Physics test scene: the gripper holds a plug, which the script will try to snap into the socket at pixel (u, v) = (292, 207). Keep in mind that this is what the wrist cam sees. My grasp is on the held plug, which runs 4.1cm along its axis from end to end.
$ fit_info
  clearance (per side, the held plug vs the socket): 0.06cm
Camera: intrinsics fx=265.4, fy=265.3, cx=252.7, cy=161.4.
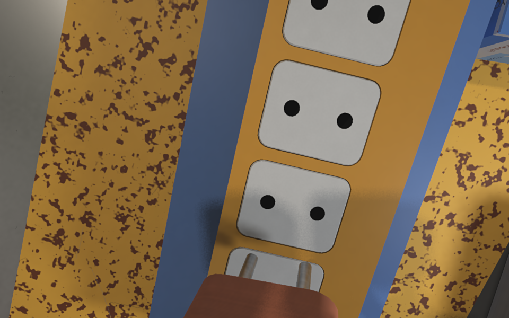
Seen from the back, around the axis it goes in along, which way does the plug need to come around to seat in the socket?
Clockwise
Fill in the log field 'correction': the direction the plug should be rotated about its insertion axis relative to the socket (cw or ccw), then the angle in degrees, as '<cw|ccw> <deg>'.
cw 14
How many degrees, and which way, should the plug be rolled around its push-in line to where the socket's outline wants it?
14° clockwise.
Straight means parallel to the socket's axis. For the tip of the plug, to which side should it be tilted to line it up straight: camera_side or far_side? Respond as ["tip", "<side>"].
["tip", "far_side"]
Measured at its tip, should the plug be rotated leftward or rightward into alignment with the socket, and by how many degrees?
Leftward, 16°
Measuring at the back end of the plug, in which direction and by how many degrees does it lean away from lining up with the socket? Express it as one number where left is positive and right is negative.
+16°
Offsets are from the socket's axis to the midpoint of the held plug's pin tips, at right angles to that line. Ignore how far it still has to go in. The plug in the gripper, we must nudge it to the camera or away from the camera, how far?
To the camera, 16 mm.
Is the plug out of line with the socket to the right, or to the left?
left
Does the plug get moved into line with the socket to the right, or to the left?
right
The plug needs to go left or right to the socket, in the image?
Right
